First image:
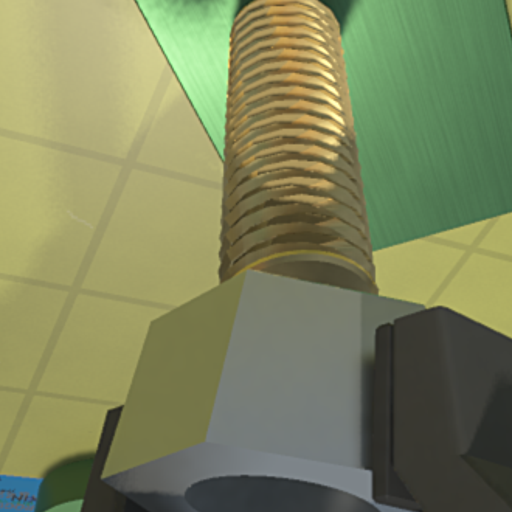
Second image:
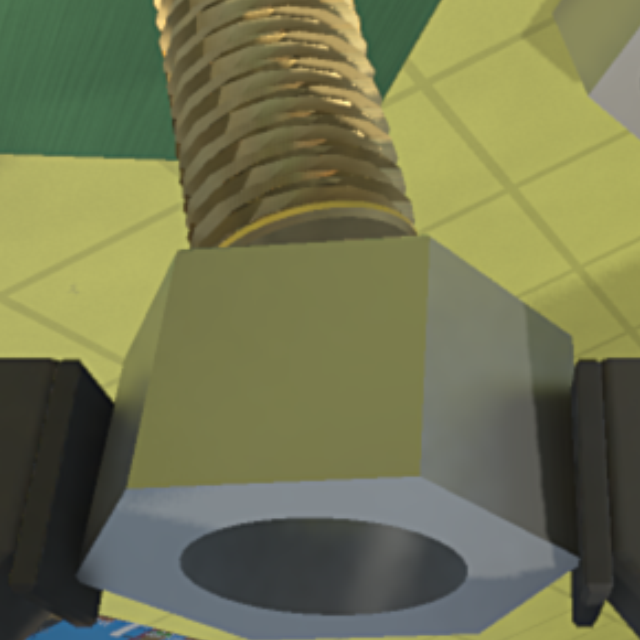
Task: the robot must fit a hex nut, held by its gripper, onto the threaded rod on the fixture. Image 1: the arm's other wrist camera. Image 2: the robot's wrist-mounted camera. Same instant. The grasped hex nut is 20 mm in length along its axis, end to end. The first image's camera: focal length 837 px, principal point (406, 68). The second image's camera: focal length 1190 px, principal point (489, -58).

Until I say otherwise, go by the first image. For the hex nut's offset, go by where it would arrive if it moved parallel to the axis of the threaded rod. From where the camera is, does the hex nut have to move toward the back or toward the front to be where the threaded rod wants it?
back
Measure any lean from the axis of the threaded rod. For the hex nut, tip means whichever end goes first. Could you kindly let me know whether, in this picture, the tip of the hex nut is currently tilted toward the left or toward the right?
The tip is tilted toward the right.
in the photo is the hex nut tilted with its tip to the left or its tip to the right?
right
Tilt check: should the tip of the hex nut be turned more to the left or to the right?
left
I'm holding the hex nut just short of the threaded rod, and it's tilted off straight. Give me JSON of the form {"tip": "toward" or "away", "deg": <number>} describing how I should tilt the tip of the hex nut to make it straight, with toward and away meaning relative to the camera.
{"tip": "away", "deg": 10.3}
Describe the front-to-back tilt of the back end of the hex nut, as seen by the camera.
Leaning away from the camera
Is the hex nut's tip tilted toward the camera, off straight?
Yes.
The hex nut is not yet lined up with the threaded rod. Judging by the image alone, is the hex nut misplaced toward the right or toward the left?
Toward the right
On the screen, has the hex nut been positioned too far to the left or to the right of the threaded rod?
It has been positioned too far to the right.
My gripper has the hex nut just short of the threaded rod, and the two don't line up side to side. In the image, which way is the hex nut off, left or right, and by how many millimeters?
Right, 1 mm
